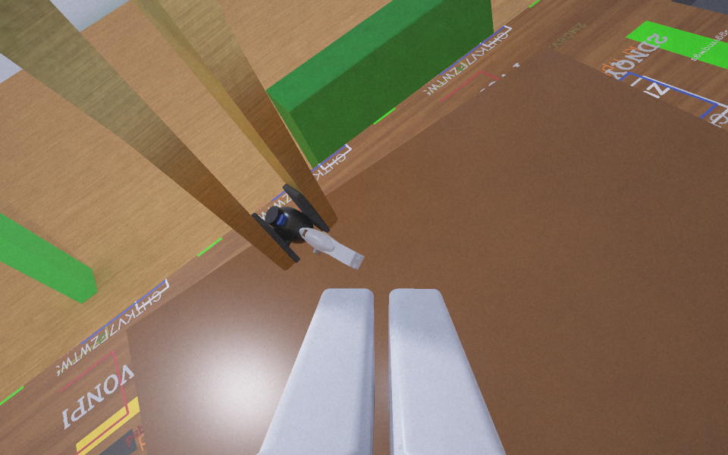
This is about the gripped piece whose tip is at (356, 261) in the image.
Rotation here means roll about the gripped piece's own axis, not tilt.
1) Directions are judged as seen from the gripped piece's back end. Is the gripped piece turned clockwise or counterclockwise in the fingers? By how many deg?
Clockwise, 18.1 deg

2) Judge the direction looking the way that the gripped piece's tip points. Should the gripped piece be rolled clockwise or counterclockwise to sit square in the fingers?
Counterclockwise

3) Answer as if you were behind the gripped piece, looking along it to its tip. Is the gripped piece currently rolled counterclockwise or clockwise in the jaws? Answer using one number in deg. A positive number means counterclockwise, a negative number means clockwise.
-18.1
